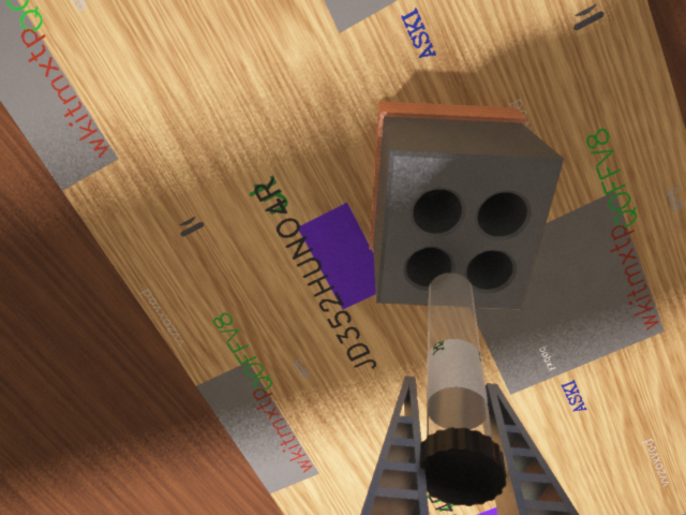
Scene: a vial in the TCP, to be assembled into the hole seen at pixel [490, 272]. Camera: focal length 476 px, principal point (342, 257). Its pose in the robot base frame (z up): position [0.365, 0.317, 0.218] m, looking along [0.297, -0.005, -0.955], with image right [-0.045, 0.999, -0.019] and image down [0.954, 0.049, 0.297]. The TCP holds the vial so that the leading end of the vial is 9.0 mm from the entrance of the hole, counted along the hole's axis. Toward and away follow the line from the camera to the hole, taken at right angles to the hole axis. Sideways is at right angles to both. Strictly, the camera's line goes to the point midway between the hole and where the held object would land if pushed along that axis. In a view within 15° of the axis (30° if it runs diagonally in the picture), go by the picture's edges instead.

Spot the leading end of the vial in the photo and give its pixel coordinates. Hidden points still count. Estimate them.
(450, 289)
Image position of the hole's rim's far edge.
(496, 289)
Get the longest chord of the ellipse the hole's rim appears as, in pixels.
47
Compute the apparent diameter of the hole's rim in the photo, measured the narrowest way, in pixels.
38
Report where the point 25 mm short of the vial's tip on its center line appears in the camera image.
(452, 333)
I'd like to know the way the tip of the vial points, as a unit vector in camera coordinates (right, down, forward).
[0.16, -0.48, 0.86]
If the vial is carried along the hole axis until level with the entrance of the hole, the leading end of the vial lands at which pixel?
(446, 276)
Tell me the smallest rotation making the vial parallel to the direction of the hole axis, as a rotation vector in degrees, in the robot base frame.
[-8, 0, 2]
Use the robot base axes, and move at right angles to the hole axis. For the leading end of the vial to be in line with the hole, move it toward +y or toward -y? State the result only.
+y
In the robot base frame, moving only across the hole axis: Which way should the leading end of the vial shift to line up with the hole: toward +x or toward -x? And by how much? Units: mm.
2.7 mm -x
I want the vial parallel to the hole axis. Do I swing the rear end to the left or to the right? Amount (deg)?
7° right
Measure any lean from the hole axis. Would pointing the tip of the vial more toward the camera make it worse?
No
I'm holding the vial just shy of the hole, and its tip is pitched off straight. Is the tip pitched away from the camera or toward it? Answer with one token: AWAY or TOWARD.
AWAY
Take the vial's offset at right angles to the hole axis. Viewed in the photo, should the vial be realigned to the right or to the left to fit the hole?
Right
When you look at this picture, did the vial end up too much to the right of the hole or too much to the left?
left
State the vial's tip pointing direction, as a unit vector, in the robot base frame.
[-0.21, 0.14, -0.97]
